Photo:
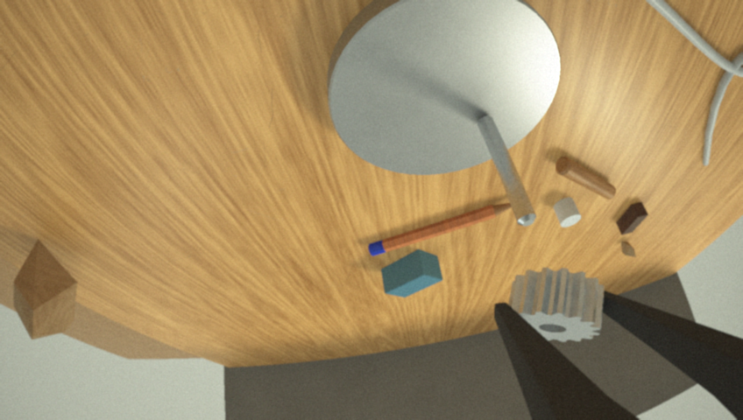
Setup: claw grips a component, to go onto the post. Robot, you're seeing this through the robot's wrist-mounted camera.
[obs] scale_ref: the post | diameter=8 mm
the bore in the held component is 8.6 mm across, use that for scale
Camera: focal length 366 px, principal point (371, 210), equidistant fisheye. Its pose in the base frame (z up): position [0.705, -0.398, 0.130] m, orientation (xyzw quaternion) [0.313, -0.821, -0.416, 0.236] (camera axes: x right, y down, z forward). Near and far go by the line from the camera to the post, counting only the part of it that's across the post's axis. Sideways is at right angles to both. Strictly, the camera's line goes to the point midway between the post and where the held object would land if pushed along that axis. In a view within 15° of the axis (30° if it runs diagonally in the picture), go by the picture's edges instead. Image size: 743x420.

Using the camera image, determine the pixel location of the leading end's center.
(558, 288)
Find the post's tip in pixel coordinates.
(528, 223)
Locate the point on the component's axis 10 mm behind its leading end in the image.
(554, 318)
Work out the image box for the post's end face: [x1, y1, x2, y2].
[522, 219, 533, 226]
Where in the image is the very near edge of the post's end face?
(527, 220)
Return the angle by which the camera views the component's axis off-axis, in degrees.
68°
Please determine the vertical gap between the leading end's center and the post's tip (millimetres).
31.7 mm
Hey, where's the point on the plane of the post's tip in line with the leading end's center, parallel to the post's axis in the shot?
(526, 203)
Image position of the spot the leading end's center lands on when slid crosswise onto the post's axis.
(555, 300)
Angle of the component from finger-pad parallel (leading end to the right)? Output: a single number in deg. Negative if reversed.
20
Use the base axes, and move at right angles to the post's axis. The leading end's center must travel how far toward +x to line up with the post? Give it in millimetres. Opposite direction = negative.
-15.1
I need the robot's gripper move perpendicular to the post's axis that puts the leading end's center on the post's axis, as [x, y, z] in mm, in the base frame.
[-15.1, 5.6, 0.0]
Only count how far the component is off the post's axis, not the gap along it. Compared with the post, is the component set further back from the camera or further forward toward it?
Further forward
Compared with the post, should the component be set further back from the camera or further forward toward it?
Further back
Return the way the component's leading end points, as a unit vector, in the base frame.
[-0.26, -0.36, -0.90]
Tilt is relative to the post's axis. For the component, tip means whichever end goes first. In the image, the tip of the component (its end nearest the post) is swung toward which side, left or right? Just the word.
right
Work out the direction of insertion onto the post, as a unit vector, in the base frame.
[0.00, 0.00, -1.00]
